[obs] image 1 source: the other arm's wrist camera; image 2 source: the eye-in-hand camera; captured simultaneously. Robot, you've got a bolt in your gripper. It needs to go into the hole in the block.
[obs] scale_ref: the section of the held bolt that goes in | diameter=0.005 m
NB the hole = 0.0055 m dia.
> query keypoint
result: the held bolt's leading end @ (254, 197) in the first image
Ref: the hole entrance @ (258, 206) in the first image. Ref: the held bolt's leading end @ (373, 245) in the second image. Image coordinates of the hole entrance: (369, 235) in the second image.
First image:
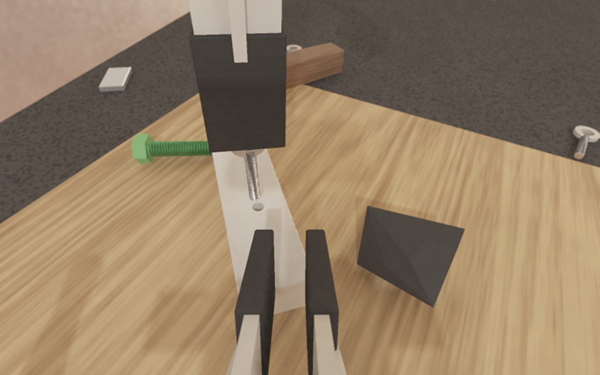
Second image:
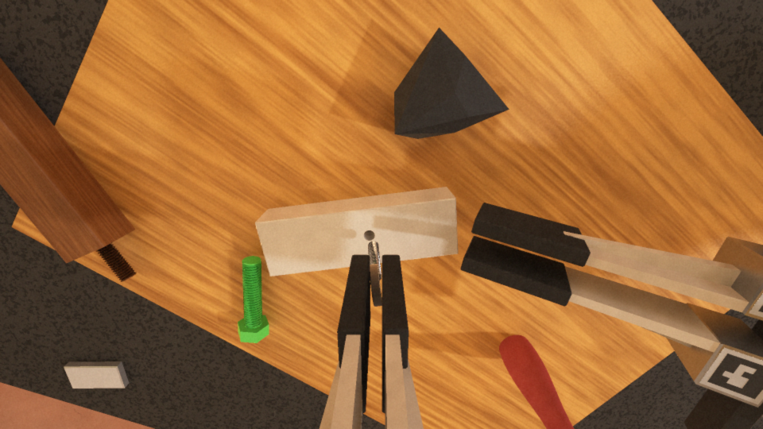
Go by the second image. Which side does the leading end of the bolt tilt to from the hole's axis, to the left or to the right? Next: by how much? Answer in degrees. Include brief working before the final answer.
Leading end at (373, 245)
30 mm back along its center line: (375, 281)
If it were straight, that would be at (373, 280)
The difference has a component of 2.2 px to the right
At about 2.7 px/mm, that's 2.2 / 2.7 = 0.8 mm
Its rear end leans asin(0.8 / 30) = 2° that way, so its leading end points to the left
Final answer: Left, 2°
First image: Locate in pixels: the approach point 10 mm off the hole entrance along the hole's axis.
(256, 191)
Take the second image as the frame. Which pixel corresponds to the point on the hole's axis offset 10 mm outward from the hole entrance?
(369, 244)
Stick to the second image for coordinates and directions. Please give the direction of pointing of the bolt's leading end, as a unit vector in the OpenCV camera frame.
[-0.05, -0.36, 0.93]
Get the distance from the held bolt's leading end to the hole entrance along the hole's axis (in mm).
8.7 mm
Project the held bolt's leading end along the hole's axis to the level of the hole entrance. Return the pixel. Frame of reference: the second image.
(373, 237)
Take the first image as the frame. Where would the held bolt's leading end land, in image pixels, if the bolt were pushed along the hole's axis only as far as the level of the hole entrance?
(256, 210)
